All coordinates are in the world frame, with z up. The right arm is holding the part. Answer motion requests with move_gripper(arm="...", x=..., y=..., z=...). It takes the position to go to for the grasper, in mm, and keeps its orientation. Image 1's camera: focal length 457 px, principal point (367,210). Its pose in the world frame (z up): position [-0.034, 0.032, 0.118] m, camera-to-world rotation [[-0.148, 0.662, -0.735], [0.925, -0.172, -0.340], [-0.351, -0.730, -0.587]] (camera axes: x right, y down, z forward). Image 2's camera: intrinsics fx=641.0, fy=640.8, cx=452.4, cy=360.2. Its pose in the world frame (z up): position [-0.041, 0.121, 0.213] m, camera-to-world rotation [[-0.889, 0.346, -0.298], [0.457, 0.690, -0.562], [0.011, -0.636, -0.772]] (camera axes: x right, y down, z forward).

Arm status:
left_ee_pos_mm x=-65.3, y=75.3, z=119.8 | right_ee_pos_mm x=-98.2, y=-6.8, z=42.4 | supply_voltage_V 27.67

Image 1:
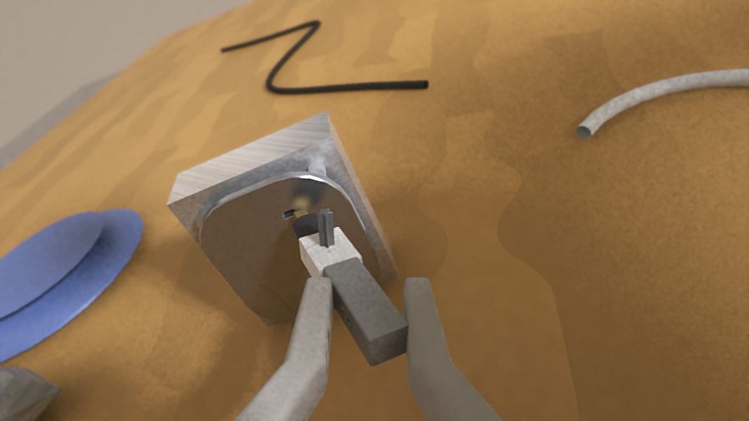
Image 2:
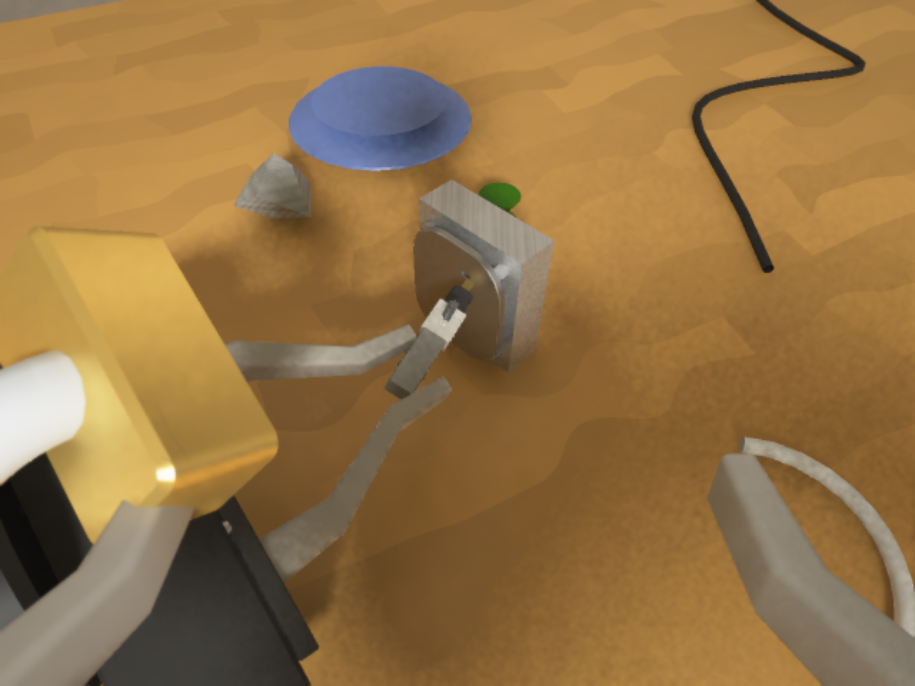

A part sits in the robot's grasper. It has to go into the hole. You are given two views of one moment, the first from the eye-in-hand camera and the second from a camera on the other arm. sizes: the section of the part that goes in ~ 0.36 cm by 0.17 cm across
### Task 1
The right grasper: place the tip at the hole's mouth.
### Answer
move_gripper(arm="right", x=-97.9, y=-10.0, z=42.9)
